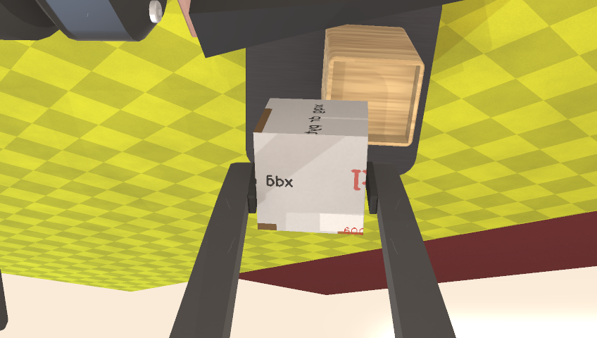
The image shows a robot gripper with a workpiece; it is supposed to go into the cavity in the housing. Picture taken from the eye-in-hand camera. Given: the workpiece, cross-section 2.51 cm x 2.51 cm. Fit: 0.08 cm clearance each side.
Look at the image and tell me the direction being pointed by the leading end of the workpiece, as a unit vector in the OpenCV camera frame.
[0.11, -0.43, 0.89]
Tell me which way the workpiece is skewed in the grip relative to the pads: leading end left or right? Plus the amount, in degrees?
Right, 5.0°
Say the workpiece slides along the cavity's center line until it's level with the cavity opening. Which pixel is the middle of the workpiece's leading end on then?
(316, 98)
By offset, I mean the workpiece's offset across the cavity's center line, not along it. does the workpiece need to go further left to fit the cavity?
no
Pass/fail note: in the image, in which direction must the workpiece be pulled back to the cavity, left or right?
Right
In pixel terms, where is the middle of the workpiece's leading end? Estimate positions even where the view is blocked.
(318, 144)
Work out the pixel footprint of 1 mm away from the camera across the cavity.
2.9
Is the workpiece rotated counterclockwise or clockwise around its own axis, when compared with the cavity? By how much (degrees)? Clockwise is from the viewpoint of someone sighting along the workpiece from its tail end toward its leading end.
Counterclockwise, 3.3°
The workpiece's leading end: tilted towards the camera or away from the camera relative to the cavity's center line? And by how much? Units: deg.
Away, 4.1°
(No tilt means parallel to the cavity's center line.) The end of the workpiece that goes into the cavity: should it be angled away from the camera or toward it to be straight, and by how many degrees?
Toward the camera, 4.1°
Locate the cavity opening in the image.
(372, 103)
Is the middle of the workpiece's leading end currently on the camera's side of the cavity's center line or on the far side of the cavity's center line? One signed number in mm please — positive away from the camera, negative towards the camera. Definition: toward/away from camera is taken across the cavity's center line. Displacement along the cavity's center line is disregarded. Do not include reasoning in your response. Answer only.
-4.6
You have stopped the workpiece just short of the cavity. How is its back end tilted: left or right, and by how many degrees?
Left, 4.7°
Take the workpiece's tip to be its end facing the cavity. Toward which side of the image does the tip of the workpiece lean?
Right
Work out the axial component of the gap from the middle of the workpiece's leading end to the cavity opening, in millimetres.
32.0 mm
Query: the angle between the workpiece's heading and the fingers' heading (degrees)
9.5°
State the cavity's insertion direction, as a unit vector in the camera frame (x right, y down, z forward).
[0.01, -0.49, 0.87]
